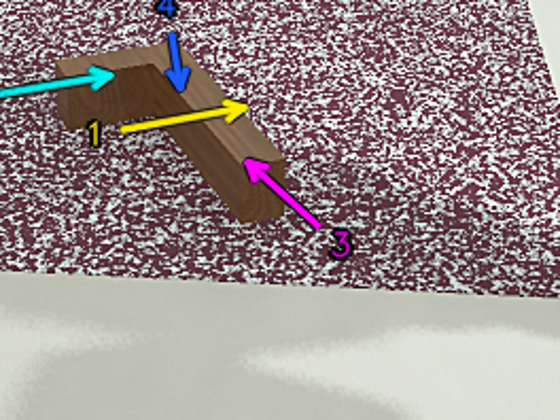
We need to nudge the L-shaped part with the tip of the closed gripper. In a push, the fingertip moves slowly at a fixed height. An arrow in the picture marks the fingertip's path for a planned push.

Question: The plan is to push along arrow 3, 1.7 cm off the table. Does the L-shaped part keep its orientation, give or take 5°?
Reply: Yes
